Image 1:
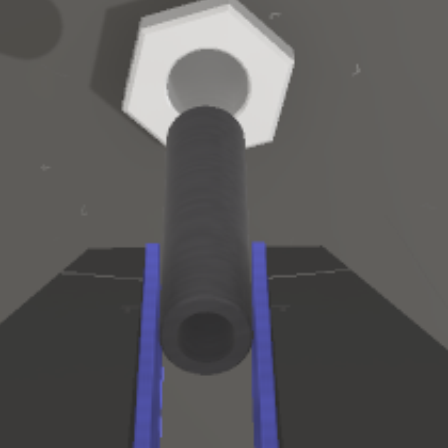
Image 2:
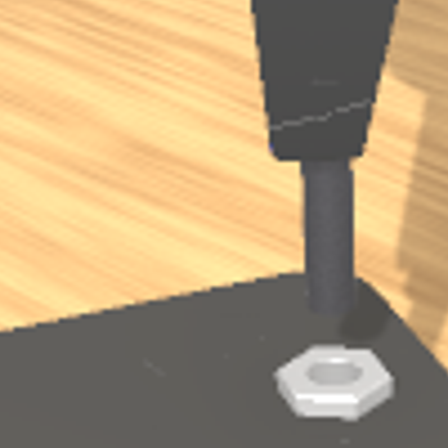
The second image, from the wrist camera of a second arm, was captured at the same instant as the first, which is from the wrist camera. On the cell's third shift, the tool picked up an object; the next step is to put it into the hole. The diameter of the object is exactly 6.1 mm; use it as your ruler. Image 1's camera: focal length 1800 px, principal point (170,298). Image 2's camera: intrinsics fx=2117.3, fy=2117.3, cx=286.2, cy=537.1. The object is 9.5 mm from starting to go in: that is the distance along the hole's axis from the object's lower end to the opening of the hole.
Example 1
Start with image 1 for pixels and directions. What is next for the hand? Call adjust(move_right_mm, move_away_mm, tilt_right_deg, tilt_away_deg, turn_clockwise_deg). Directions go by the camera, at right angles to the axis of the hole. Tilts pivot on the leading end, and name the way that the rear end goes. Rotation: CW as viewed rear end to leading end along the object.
adjust(0.2, -0.2, 0, 0, 0)
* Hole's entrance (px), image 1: (207,88)
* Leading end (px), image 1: (205,141)
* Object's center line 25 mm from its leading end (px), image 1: (206,311)
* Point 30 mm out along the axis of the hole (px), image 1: (208,274)
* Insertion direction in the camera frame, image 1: [0.02, -0.52, 0.85]
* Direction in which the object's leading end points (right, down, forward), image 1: [0.02, -0.52, 0.85]
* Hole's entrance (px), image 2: (334,371)
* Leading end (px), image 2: (330,303)
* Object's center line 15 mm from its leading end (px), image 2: (327,191)
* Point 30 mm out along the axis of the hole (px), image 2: (327,149)
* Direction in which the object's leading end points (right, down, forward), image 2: [0.04, 0.82, 0.57]
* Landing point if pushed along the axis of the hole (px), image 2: (332,371)
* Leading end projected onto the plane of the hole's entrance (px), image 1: (205,89)
